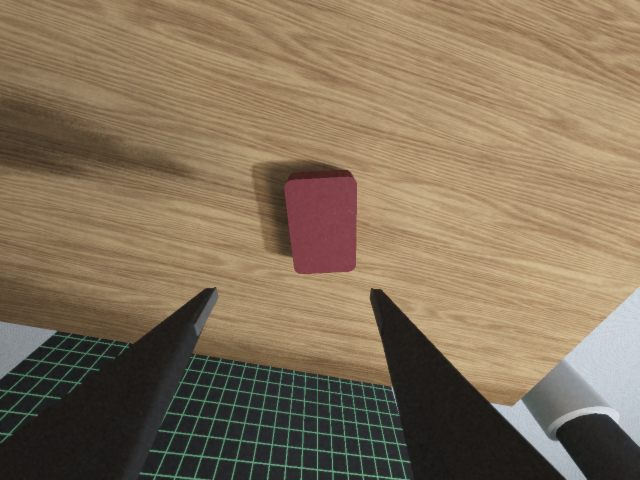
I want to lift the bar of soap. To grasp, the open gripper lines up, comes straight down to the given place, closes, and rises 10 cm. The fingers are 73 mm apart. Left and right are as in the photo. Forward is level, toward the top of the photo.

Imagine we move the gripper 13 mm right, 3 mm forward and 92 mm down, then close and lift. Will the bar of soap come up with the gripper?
Yes

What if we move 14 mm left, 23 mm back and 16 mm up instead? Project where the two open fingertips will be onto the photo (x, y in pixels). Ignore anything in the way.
[184, 354] and [342, 354]

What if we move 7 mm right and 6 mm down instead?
[236, 284] and [381, 285]
